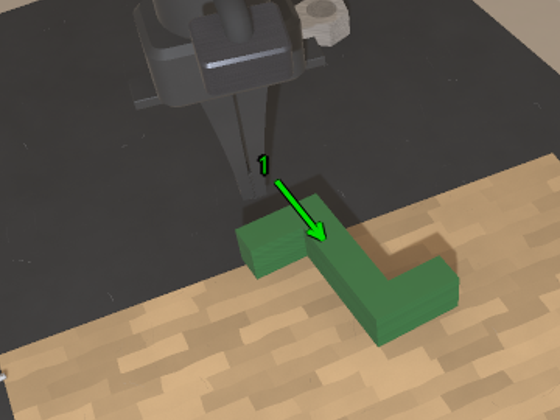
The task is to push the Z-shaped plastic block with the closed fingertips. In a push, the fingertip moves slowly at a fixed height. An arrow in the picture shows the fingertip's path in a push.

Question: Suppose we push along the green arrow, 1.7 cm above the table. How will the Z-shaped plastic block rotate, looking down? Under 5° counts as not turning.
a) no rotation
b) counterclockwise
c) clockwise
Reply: a
